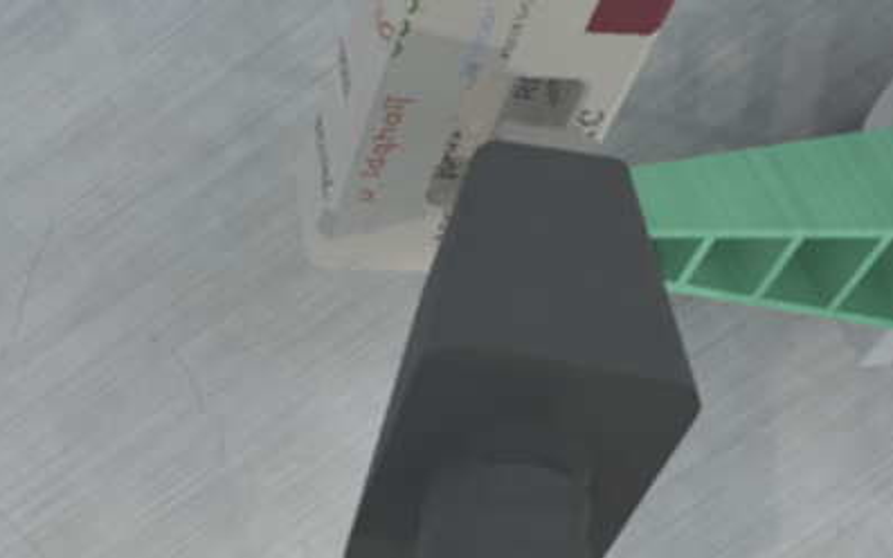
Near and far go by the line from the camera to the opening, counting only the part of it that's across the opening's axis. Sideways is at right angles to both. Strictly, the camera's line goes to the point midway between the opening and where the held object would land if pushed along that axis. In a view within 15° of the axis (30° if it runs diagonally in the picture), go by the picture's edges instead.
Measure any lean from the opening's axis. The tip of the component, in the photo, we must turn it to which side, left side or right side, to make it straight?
left
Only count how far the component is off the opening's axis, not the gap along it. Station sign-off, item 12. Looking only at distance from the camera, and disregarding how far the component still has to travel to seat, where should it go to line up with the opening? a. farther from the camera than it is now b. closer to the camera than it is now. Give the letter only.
a
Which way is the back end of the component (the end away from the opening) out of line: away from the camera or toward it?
Toward it
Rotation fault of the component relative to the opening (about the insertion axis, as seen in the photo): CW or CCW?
CCW
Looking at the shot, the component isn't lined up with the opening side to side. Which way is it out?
Right
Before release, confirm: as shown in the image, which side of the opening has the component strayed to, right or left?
Right
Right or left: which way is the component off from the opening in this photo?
It's off to the right.
